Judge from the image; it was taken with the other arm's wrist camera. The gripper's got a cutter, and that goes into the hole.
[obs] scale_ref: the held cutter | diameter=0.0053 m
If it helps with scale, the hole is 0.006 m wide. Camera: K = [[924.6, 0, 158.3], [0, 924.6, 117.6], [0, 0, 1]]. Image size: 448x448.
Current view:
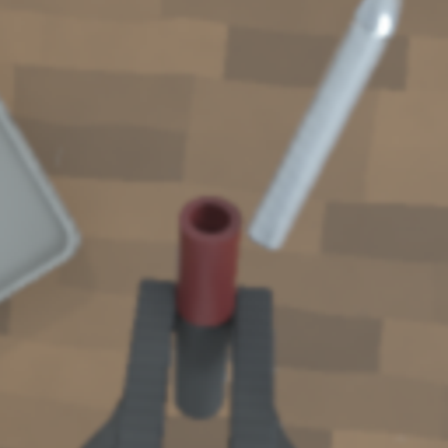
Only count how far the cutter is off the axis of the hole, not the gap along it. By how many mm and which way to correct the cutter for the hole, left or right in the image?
7.2 mm left

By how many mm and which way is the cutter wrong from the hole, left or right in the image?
7.2 mm right

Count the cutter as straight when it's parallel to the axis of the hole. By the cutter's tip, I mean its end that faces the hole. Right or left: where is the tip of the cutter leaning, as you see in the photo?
left

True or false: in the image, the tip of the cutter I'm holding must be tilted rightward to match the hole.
True

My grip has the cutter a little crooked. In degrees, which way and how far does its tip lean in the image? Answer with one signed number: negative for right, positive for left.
19.9°

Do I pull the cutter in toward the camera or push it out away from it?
Push it out away from the camera, 5.0 mm.

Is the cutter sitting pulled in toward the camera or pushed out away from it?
Pulled in toward the camera, 5.0 mm.

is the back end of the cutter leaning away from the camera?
yes

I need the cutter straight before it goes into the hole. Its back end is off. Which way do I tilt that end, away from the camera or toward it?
Toward the camera.
